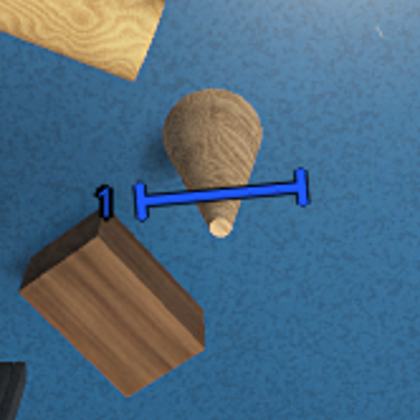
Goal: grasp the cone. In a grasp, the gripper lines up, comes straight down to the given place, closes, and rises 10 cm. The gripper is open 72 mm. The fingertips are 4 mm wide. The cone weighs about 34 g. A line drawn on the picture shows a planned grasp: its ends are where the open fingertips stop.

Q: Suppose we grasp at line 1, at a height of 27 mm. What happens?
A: A finger catches its edge, and pushes it aside.
